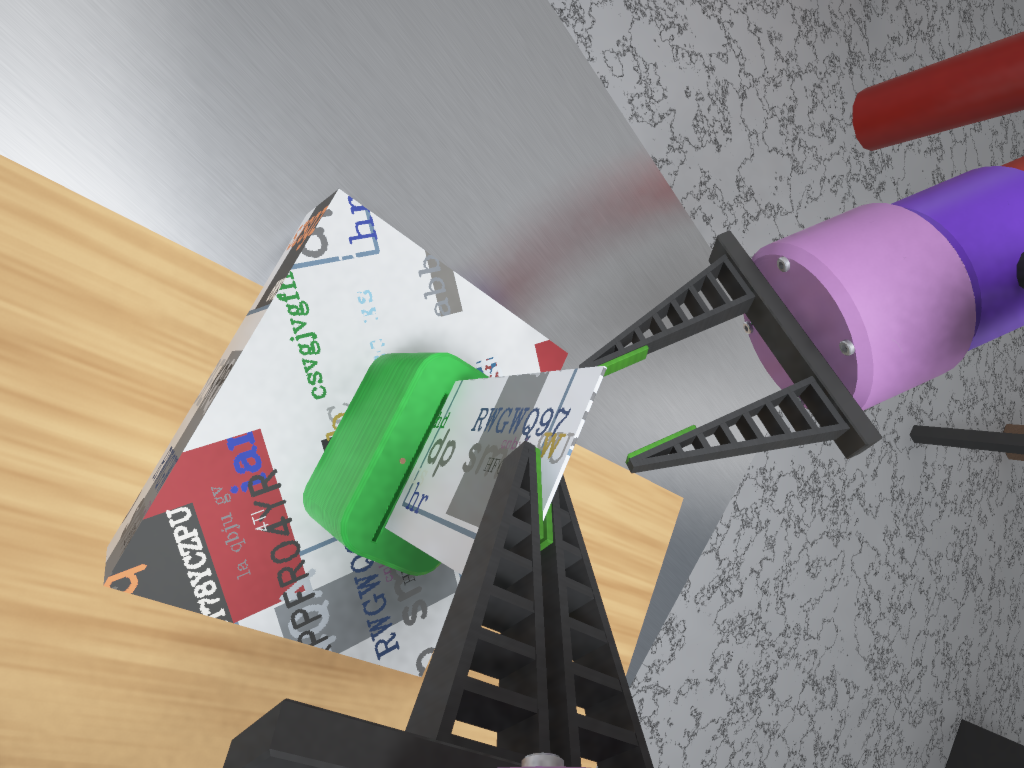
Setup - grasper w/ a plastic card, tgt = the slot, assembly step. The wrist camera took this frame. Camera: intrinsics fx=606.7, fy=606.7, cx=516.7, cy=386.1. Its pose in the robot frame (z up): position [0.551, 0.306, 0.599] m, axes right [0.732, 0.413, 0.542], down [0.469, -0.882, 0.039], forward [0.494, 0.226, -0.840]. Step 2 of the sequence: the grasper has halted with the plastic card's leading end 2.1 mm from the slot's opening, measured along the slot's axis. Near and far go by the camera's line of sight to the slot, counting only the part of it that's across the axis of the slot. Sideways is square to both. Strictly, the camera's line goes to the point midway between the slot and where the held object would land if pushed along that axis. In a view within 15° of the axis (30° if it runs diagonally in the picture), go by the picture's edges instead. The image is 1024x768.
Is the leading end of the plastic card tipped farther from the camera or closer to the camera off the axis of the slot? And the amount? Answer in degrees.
Farther, 6°

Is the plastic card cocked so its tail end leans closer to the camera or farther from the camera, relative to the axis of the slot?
Closer

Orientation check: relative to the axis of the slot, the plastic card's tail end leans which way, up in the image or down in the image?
Up

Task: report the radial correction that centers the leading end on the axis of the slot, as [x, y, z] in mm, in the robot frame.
[-0.4, -5.3, 0.0]

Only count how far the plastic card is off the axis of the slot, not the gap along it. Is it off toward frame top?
Yes

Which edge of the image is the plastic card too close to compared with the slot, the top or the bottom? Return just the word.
top

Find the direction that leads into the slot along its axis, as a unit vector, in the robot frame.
[0.00, 0.00, -1.00]

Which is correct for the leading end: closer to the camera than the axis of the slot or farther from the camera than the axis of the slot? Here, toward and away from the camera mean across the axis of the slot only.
Farther

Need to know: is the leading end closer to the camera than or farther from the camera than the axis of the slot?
Farther

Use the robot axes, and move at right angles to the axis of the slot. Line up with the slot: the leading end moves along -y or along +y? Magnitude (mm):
-y, 5.3 mm

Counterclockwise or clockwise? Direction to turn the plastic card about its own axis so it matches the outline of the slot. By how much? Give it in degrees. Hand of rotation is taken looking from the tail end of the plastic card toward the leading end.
0°

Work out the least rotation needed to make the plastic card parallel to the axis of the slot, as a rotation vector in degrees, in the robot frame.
[1, 6, 0]

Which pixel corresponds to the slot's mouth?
[411, 465]

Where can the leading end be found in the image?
[422, 452]

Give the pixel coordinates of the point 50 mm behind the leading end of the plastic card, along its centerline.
[486, 464]

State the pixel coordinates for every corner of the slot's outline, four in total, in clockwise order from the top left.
[444, 395], [447, 397], [377, 539], [373, 538]

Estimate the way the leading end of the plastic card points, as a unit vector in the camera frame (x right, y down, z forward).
[-0.47, 0.03, 0.88]

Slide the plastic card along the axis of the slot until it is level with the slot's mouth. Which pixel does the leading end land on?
[419, 451]

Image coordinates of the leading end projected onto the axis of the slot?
[414, 466]
